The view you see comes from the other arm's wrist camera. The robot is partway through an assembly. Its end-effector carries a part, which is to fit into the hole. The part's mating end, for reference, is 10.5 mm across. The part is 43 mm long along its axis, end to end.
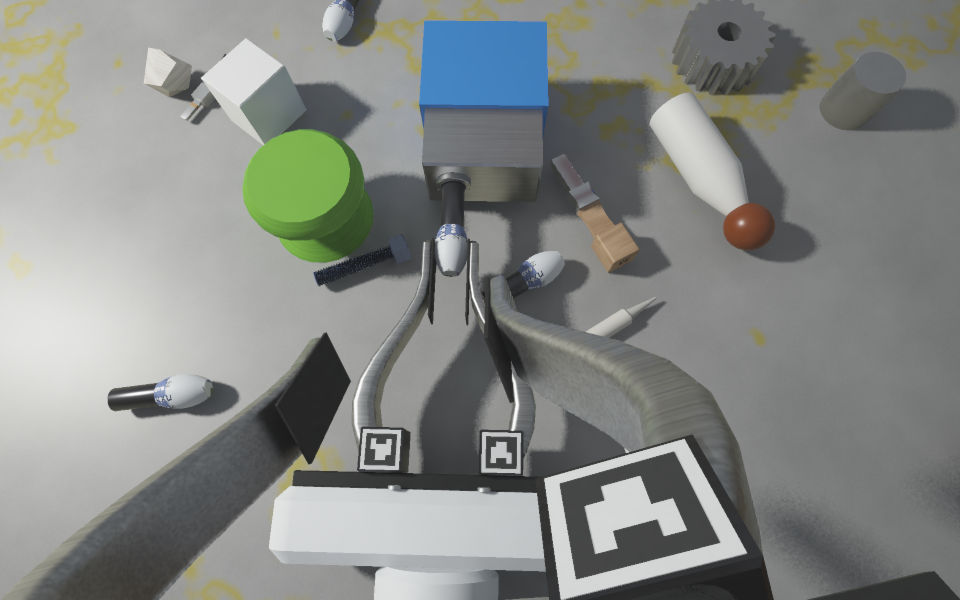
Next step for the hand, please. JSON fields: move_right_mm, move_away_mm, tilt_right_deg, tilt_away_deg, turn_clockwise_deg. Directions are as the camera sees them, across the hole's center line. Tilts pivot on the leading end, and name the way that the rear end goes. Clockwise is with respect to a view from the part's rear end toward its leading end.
{"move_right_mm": 0.0, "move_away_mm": -0.1, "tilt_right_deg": 0, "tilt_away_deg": 0, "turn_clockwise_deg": 0}
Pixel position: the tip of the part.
(453, 187)
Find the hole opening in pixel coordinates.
(453, 187)
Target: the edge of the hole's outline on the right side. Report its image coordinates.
(465, 187)
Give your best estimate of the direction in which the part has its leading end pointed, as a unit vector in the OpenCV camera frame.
[0.02, -0.95, 0.30]
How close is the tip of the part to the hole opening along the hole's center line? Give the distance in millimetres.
0.2 mm
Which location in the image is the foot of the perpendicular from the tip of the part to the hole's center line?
(453, 187)
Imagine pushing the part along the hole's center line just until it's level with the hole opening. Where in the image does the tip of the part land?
(453, 187)
